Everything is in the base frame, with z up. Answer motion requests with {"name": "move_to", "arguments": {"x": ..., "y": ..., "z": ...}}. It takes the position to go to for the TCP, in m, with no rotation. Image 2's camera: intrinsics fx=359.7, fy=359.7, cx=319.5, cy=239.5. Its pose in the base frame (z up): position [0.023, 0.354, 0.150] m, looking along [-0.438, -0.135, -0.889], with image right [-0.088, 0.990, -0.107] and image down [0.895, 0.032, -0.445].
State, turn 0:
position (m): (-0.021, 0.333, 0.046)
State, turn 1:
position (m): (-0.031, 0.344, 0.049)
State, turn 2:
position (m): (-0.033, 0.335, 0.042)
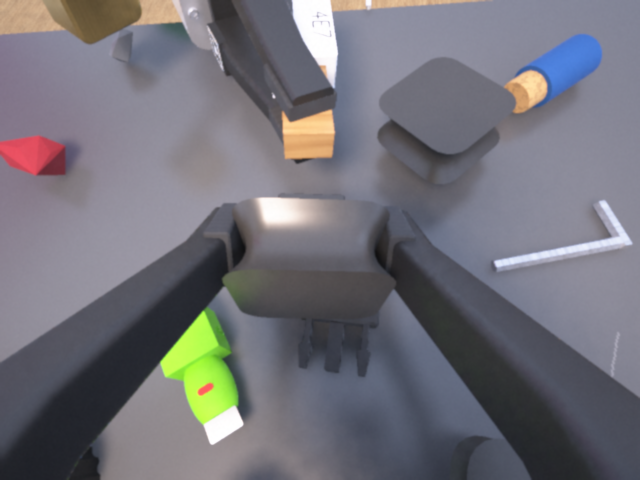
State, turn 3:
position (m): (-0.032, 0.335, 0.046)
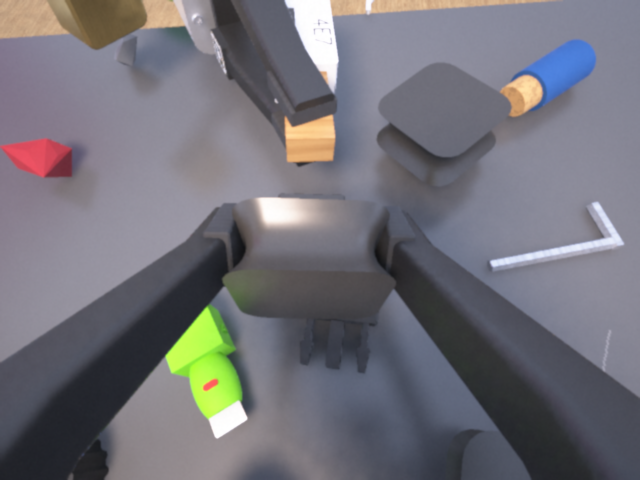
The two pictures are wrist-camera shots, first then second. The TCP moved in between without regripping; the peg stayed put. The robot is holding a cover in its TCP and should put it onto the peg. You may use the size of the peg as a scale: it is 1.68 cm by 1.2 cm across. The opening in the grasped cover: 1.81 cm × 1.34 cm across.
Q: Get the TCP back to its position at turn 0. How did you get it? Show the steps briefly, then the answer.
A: Now at (-0.032, 0.335, 0.046)
Move by (0.011, -0.002, 0.000)
x: -0.032 + 0.011 = -0.021
y: 0.335 - 0.002 = 0.333
z: 0.046 + 0.000 = 0.046
Answer: {"name": "move_to", "arguments": {"x": -0.021, "y": 0.333, "z": 0.046}}
